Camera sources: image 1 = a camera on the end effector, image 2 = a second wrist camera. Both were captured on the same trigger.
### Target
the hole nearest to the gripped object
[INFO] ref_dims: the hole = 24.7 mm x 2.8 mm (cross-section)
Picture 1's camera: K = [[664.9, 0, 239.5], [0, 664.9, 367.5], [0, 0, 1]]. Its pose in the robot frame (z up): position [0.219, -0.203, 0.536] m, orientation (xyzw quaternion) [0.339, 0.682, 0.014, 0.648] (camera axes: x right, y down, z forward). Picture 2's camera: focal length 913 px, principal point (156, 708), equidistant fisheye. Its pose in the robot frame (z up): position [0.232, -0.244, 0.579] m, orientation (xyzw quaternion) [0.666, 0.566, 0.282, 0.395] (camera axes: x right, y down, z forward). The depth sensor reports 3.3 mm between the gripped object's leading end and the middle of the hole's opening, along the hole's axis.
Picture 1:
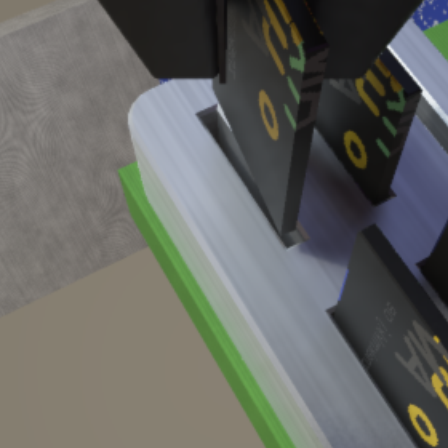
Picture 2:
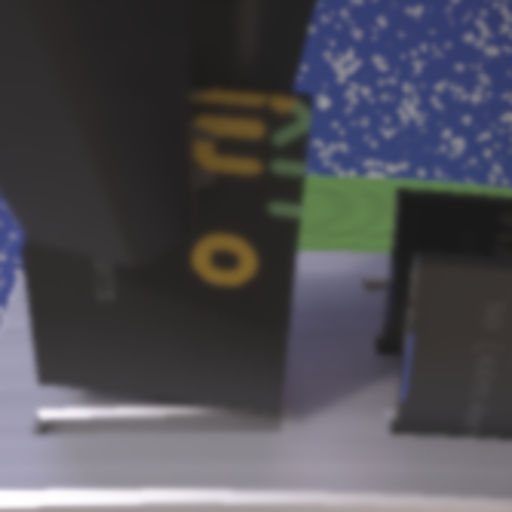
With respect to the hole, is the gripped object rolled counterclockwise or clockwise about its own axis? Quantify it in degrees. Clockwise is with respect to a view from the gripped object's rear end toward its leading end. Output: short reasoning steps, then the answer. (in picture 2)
Across its leading end, its midline runs from (40, 380) to (281, 408)
Matched to the hole, that would run from (37, 389) to (281, 398)
So it's rolled about 7° clockwise
So: 7° clockwise
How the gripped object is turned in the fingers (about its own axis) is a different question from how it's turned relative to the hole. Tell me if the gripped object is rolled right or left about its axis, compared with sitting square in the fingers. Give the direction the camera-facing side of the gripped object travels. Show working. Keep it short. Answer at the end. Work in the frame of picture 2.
Across its leading end, its midline runs from (40, 380) to (281, 408)
Square in the fingers, that would run from (60, 354) to (266, 436)
So it's rolled about 22° right
So: Right
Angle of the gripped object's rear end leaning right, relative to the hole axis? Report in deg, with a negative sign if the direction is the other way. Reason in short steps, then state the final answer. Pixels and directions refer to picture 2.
Leading end at (158, 392)
10 mm back along its center line: (157, 308)
If it were straight, that would be at (150, 307)
The difference has a component of 7.3 px right
At about 11.11 px/mm, that's 7.3 / 11.11 = 0.7 mm
Its rear end leans asin(0.7 / 10) = 4° that way, so its leading end points left
So: +4
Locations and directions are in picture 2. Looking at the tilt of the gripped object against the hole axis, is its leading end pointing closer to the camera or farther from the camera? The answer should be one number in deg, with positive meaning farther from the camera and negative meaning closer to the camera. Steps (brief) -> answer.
If it were straight, the gripped object would be seen about 52° from end-on
It's seen about 51° from end-on
Its rear end leans 52 - 51 = 1° closer to the camera, so its leading end points farther from the camera
So: +1
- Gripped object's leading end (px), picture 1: (252, 157)
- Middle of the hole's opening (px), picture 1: (250, 173)
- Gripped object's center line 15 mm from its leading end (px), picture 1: (255, 78)
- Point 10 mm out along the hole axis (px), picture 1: (250, 123)
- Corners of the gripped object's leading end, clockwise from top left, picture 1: (212, 89), (226, 84), (295, 230), (280, 236)
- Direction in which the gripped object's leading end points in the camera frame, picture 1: [-0.01, 0.28, 0.96]
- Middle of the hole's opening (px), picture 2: (160, 419)
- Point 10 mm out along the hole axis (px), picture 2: (152, 338)
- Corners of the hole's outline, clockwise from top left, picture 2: (41, 414), (284, 410), (284, 428), (37, 431)
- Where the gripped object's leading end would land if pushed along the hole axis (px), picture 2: (161, 417)
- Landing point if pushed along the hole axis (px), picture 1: (252, 173)
